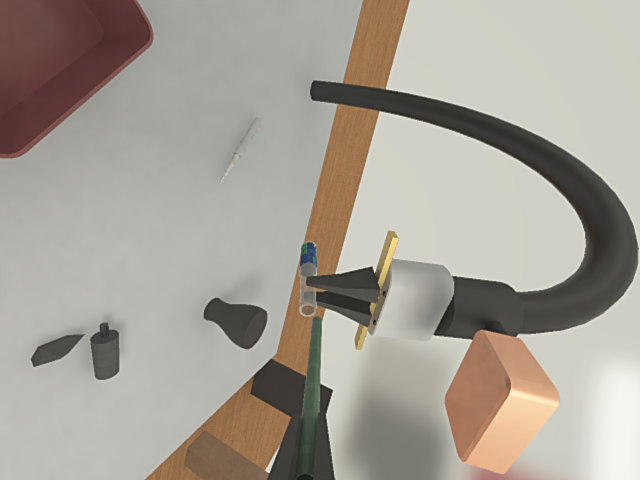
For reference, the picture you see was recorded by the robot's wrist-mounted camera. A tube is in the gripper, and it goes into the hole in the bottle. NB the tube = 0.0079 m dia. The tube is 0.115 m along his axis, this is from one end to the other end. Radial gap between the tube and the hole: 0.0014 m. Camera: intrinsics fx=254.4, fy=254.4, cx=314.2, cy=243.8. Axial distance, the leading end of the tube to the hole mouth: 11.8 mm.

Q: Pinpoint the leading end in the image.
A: [317, 320]

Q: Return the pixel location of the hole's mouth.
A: [307, 310]

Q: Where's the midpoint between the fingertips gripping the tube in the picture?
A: [310, 419]

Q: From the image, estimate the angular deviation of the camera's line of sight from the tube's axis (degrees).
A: 28 degrees

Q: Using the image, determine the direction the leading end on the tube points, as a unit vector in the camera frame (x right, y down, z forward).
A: [0.04, -0.20, 0.98]

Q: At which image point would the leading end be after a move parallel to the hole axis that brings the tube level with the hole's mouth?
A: [316, 310]

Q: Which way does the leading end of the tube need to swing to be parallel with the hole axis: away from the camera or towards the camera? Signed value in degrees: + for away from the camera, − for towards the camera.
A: -17

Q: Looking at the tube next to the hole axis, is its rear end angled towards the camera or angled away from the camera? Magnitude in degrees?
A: towards, 17 degrees

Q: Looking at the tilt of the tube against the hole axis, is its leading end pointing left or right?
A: right

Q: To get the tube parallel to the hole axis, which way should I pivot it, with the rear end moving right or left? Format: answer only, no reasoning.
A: right

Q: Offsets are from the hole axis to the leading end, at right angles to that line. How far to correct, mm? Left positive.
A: 8 mm

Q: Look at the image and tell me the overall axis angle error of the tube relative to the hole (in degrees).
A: 18 degrees
